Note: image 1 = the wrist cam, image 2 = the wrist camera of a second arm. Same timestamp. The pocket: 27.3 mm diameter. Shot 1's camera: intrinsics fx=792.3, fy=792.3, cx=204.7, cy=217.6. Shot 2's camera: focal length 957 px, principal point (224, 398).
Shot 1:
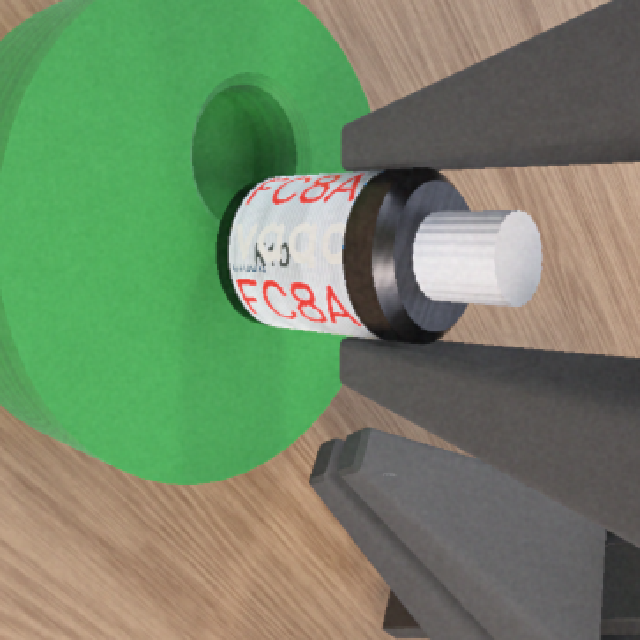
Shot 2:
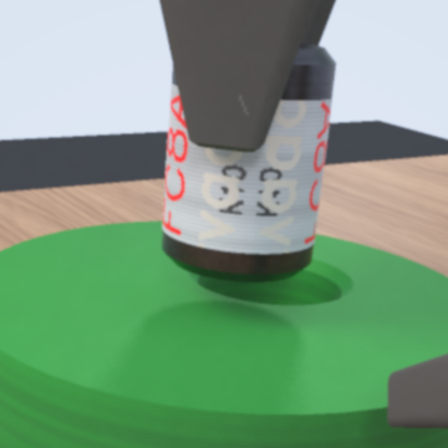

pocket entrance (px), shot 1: (255, 157)
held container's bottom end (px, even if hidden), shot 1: (262, 250)
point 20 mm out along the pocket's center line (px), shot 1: (338, 153)
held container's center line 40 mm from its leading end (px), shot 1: (467, 256)
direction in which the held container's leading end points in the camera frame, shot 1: [-0.65, 0.01, 0.76]
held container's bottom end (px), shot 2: (235, 263)
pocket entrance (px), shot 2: (270, 275)
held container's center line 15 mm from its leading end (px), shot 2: (244, 174)
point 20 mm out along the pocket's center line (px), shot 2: (281, 169)
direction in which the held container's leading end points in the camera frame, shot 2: [-0.08, 0.91, 0.40]
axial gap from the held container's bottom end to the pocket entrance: 7.1 mm
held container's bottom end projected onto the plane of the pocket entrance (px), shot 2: (232, 302)
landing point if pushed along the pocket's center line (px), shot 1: (234, 248)
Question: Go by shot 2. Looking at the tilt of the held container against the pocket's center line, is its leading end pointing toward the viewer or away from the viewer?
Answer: toward
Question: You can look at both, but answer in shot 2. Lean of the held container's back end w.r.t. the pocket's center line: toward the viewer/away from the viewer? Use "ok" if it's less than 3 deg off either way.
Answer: ok
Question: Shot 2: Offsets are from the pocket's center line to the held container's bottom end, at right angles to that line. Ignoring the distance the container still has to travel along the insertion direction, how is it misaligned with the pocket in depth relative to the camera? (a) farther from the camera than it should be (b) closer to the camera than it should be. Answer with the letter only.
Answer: b
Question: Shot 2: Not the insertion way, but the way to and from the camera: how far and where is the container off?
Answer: 16.4 mm too close to the camera
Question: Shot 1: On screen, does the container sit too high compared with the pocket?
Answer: No
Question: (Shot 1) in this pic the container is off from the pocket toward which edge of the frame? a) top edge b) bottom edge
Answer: b
